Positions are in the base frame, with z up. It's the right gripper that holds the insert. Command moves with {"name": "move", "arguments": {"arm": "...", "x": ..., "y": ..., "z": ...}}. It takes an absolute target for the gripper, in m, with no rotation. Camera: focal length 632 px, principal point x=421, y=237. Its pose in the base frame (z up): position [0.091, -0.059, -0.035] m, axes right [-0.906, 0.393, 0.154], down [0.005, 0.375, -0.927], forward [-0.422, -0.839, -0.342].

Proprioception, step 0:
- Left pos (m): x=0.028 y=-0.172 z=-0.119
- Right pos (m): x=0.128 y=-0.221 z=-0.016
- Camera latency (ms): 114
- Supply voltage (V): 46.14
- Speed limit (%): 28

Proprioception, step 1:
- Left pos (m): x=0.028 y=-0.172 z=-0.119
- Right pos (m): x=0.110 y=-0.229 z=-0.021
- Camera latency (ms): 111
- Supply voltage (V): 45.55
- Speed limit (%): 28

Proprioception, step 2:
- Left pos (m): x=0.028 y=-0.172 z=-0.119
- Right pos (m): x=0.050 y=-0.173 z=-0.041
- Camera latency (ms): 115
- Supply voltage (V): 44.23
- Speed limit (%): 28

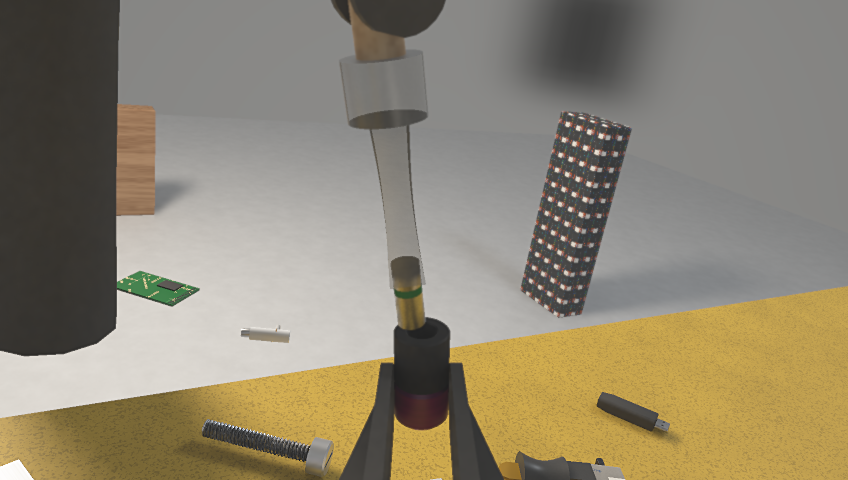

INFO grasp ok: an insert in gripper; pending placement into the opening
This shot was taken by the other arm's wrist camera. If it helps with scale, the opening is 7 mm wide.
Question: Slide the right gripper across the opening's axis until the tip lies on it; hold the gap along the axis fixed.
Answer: {"name": "move", "arguments": {"arm": "right", "x": 0.047, "y": -0.174, "z": -0.041}}

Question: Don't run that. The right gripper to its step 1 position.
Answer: {"name": "move", "arguments": {"arm": "right", "x": 0.110, "y": -0.229, "z": -0.021}}

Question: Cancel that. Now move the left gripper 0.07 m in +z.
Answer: {"name": "move", "arguments": {"arm": "left", "x": 0.028, "y": -0.172, "z": -0.049}}
